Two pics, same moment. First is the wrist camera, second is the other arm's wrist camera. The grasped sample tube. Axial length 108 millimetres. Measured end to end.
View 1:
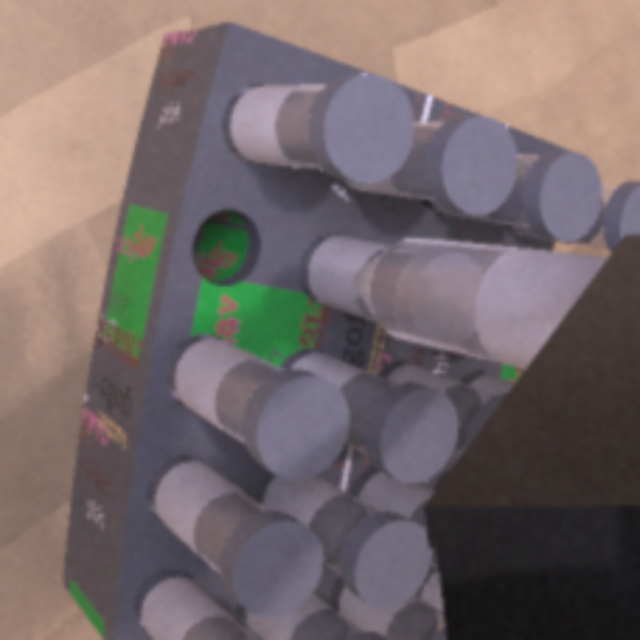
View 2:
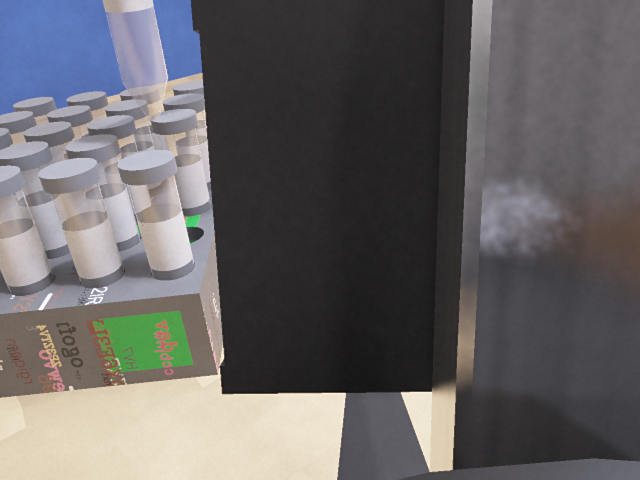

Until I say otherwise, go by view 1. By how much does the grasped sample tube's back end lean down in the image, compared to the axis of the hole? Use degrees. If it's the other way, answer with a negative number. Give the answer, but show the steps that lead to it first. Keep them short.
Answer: Tip at (362, 280)
50 mm back along its center line: (508, 305)
If it were straight, that would be at (510, 320)
The difference has a component of 14.7 px up in the image
At about 5.3 px/mm, that's 14.7 / 5.3 = 2.8 mm
Its back end leans asin(2.8 / 50) = 3° that way, so its tip points down in the image
Final answer: -3
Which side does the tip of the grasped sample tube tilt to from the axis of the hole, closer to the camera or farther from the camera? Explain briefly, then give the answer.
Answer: If it were straight, the grasped sample tube would be seen about 35° from end-on
It's seen about 34° from end-on
Its back end leans 35 - 34 = 1° closer to the camera, so its tip points farther from the camera
Final answer: Farther
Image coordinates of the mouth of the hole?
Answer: (227, 248)
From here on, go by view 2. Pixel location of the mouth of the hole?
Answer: (184, 235)
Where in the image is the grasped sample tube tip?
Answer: (154, 118)
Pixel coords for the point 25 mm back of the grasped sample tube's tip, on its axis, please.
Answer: (143, 69)
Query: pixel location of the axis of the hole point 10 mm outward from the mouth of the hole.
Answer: (180, 220)
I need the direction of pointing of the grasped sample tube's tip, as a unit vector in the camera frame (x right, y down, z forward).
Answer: [0.06, 0.85, 0.52]
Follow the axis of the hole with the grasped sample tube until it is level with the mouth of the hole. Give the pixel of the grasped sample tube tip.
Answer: (181, 237)
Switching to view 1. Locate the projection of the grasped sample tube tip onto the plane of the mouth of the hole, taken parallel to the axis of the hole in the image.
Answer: (231, 244)
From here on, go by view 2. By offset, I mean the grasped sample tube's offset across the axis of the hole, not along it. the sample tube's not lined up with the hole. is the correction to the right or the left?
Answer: to the right
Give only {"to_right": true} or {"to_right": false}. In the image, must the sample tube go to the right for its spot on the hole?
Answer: {"to_right": true}
